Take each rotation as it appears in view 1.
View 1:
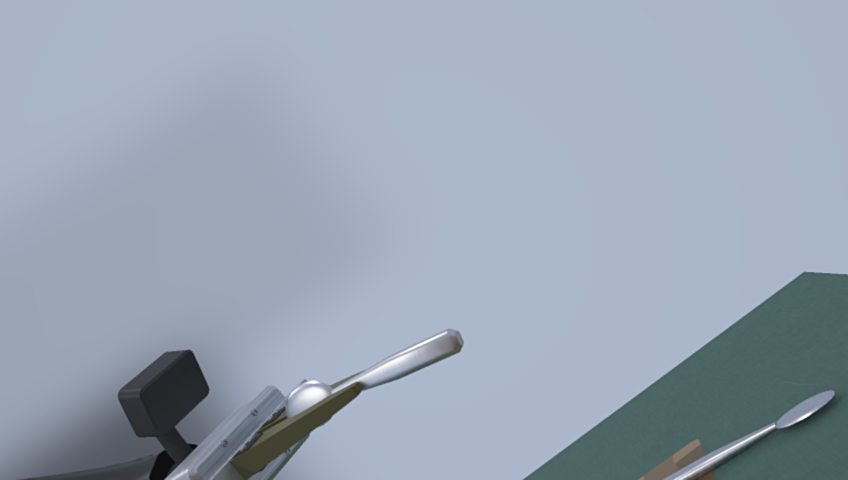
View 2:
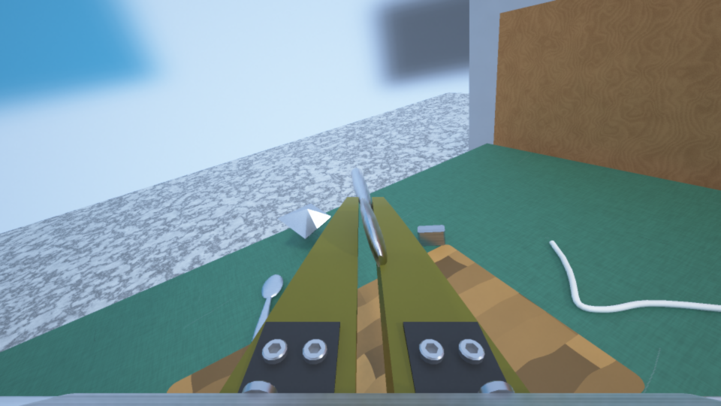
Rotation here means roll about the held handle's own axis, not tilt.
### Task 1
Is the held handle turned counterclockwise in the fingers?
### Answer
no
